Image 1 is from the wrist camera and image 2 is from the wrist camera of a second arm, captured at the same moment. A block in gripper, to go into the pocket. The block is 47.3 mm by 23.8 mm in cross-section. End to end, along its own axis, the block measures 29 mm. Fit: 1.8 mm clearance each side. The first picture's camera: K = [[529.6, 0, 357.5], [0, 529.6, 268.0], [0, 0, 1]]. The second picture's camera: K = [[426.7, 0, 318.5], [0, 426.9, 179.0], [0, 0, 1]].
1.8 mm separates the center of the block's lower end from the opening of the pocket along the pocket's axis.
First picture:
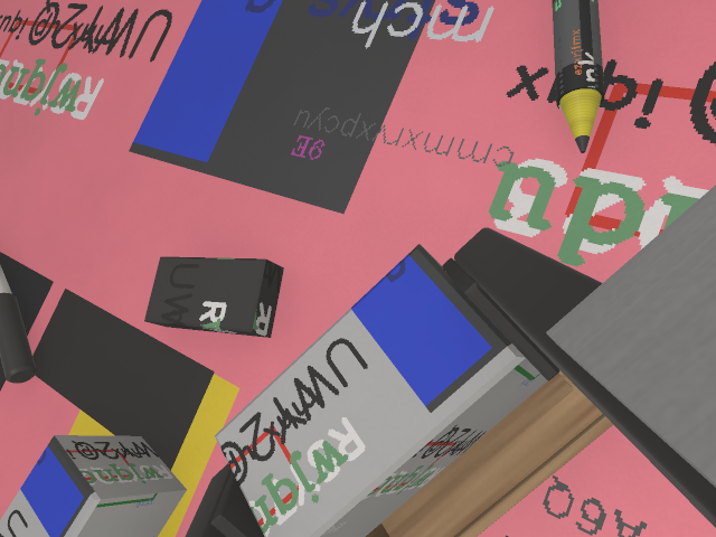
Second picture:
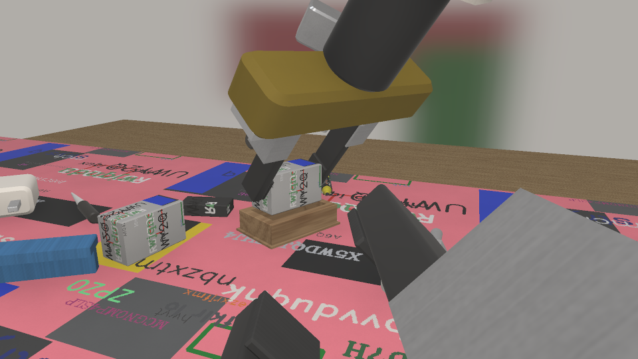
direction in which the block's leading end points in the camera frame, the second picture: [-0.01, 0.96, 0.29]
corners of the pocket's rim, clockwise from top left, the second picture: x=250, y=209, x=302, y=195, x=326, y=203, x=273, y=220
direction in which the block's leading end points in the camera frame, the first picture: [0.43, 0.28, 0.86]
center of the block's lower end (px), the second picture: x=287, y=203
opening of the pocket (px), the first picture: x=424, y=418
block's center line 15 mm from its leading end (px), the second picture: x=287, y=184
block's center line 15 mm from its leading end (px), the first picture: x=386, y=406
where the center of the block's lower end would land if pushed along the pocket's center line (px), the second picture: x=287, y=206

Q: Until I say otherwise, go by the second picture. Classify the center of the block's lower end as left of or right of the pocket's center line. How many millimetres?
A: left, 1.3 mm
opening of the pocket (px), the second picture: x=289, y=206

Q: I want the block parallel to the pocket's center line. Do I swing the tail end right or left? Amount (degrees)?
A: 0.0°

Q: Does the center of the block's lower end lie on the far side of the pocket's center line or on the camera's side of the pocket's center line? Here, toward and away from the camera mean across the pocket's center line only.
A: far side

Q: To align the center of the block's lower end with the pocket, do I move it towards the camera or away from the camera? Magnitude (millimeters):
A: towards, 1.4 mm
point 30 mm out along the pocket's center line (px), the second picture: x=288, y=168
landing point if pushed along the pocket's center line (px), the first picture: x=418, y=411
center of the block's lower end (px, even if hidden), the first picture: x=415, y=411

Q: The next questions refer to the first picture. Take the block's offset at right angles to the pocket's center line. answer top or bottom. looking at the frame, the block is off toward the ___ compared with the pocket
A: top

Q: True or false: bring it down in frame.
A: True
